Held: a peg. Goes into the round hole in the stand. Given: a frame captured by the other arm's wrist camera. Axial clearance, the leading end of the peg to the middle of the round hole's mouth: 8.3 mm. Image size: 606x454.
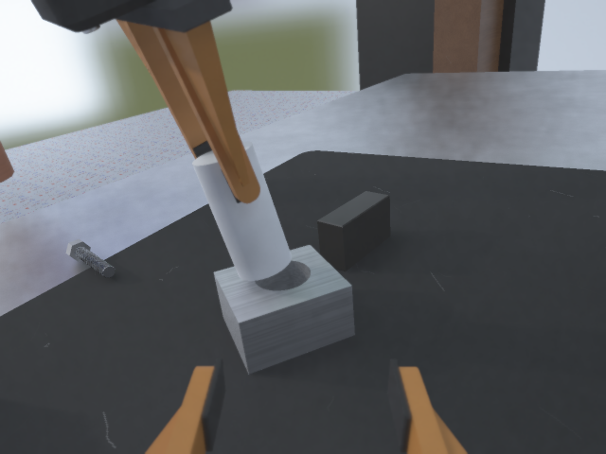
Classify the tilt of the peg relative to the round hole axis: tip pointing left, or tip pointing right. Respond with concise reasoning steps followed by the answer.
Tip at [264, 264]
30 mm back along its center line: [242, 205]
If it were straight, that would be at [255, 203]
The difference has a component of 13.1 px left
At about 2.37 px/mm, that's 13.1 / 2.37 = 5.5 mm
Its top leans asin(5.5 / 30) = 11° that way, so its tip points right
Answer: right
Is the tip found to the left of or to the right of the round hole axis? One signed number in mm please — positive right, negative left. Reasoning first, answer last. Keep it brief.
Tip at [264, 264], round hole at [282, 274]
Gap along the axis ≈ 8.3 mm
Pushed straight in, it lands at [267, 280]
Its miss has a component of 15.9 px left
Scale that way ≈ 2.16 px/mm
Offset = 15.9 / 2.16 = 7.4 mm
Answer: -7.4
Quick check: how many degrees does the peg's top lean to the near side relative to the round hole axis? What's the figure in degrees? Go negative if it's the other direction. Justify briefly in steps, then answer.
If it were straight, the peg would be seen about 61° from end-on
It's seen about 63° from end-on
Its top leans 63 - 61 = 2° to the far side, so its tip points to the near side
Answer: -2
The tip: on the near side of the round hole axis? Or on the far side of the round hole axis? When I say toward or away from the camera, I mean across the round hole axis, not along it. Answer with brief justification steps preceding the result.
Tip at [264, 264], round hole at [282, 274]
Gap along the axis ≈ 8.3 mm
Pushed straight in, it lands at [267, 280]
Its miss has a component of 2.8 px to the near side
Scale that way ≈ 1.12 px/mm
Offset = 2.8 / 1.12 = 2.5 mm
Answer: near side
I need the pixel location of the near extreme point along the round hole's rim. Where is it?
[285, 290]
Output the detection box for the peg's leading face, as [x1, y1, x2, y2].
[238, 249, 291, 280]
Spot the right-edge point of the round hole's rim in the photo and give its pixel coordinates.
[310, 270]
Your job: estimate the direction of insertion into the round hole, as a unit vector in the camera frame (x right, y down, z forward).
[0.10, 0.90, 0.42]
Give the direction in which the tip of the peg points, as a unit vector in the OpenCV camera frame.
[0.28, 0.87, 0.41]
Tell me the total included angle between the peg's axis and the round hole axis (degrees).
11°
